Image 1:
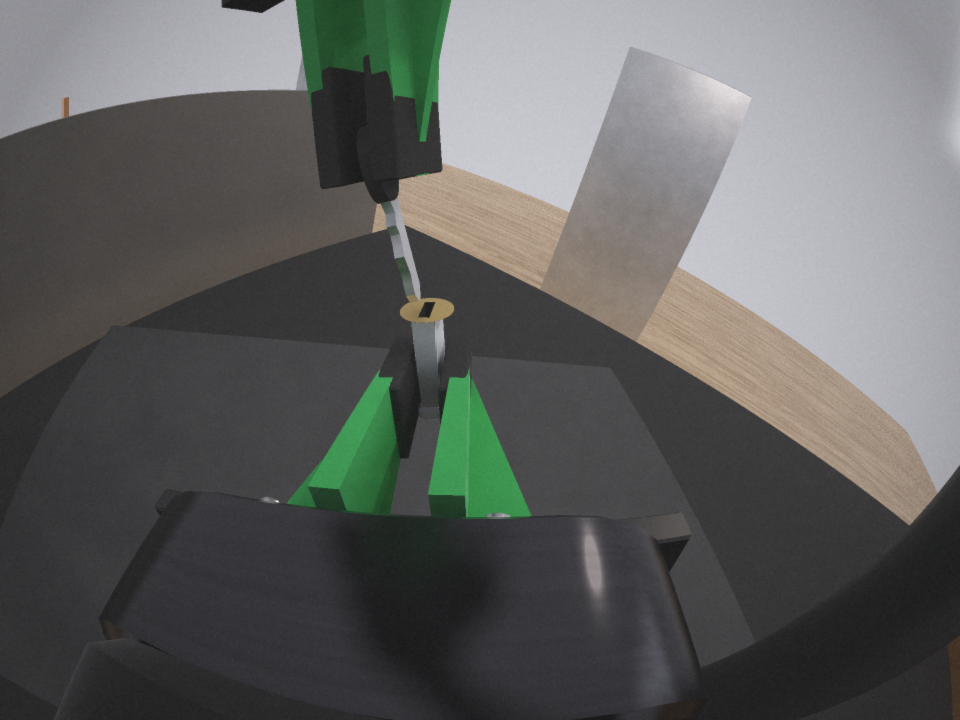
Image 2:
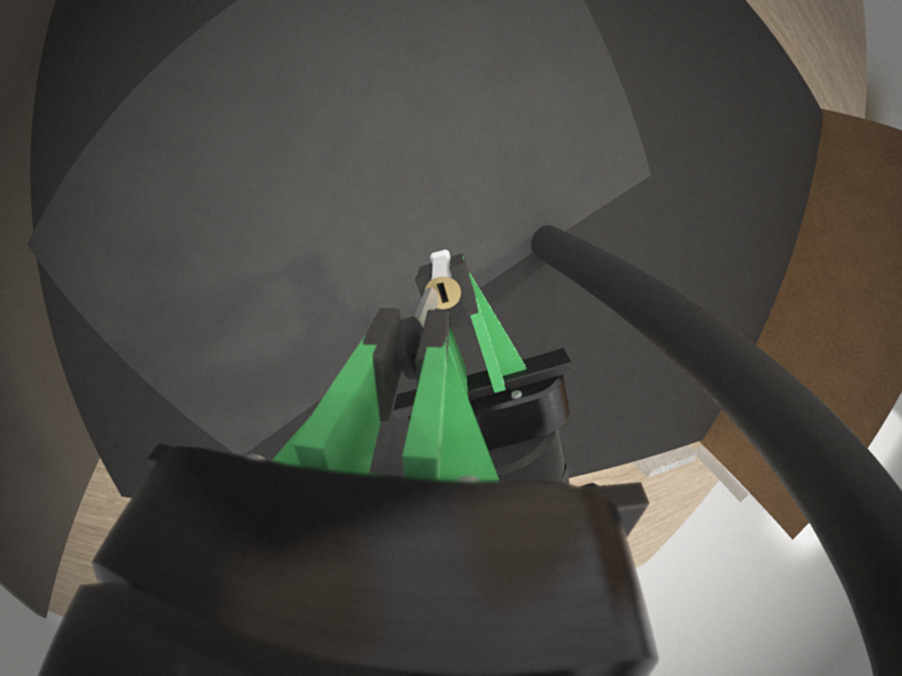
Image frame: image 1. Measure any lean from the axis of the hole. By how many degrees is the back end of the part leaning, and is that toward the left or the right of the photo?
9°, toward the left.
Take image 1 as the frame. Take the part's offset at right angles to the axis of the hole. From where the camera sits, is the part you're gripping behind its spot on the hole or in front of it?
Behind
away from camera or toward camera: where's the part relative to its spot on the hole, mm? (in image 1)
away from camera, 2.3 mm
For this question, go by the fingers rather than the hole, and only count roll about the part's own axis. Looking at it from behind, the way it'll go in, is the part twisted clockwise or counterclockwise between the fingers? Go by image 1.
counterclockwise
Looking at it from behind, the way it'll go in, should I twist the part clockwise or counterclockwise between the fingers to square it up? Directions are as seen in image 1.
clockwise
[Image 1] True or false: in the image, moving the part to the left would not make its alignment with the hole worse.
False
